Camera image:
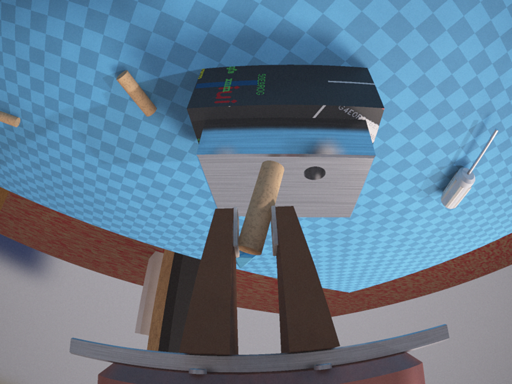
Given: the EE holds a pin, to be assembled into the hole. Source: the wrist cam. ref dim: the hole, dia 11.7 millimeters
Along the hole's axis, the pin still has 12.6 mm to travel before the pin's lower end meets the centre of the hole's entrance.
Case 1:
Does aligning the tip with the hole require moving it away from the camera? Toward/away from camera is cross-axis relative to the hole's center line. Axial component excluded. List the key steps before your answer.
Tip at (272, 167), hole at (314, 173)
Gap along the axis ≈ 12.6 mm
Pushed straight in, it lands at (273, 146)
Its miss has a component of 28.2 px towards the camera
Scale that way ≈ 1.31 px/mm
Offset = 28.2 / 1.31 = 21.5 mm
Final answer: Yes
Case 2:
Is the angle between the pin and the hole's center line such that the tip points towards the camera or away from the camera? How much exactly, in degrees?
Towards, 5 deg
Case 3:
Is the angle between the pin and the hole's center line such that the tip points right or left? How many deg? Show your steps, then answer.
Tip at (272, 167)
30 mm back along its center line: (254, 230)
If it were straight, that would be at (270, 229)
The difference has a component of 16.8 px left
At about 2.59 px/mm, that's 16.8 / 2.59 = 6.5 mm
Its rear end leans asin(6.5 / 30) = 13° that way, so its tip points right
Final answer: Right, 13 deg
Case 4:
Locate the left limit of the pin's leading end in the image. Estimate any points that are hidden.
(261, 165)
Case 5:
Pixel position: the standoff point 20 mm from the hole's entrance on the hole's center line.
(316, 206)
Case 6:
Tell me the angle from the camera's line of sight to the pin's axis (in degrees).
59 deg
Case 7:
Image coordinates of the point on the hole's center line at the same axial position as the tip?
(316, 193)
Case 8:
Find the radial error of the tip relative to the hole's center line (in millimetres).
29.2 mm
